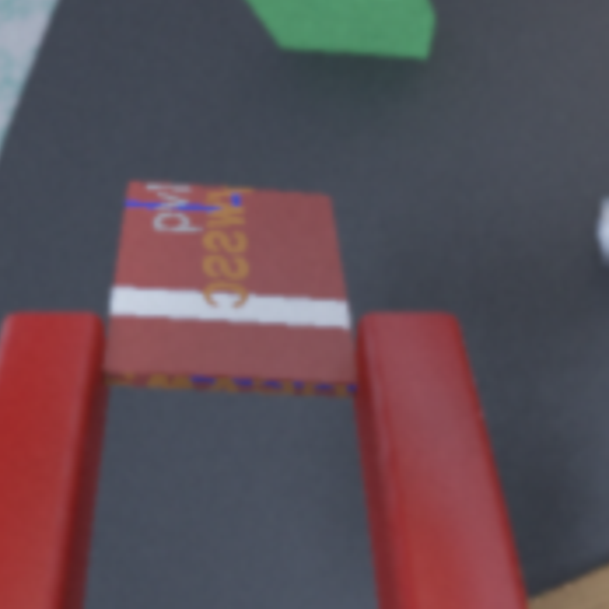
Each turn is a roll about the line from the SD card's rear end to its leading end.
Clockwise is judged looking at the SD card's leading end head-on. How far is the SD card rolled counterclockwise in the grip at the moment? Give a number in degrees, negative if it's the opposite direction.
5
